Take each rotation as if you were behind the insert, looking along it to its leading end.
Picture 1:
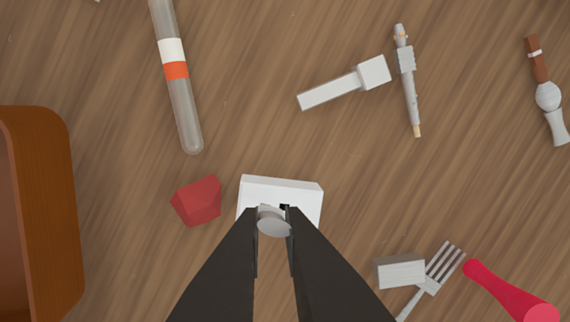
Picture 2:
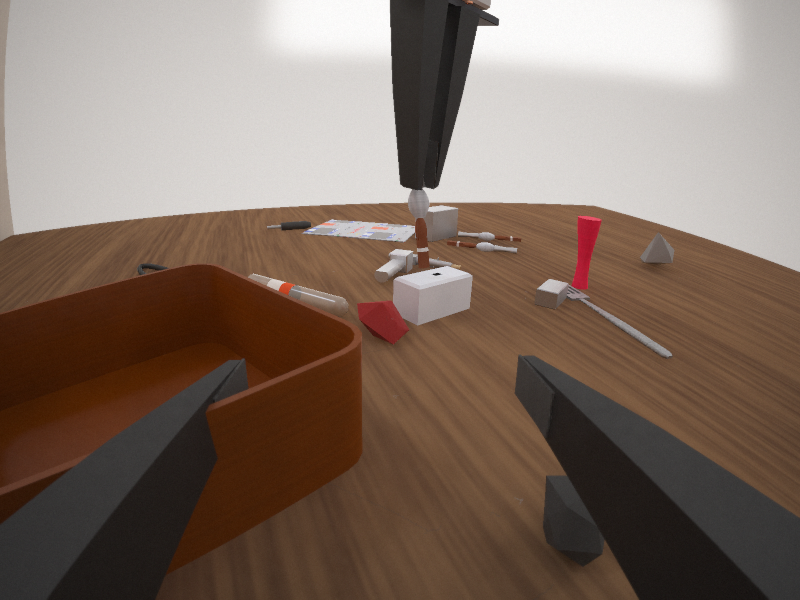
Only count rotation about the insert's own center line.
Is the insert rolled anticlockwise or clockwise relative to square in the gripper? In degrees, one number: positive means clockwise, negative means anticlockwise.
+15
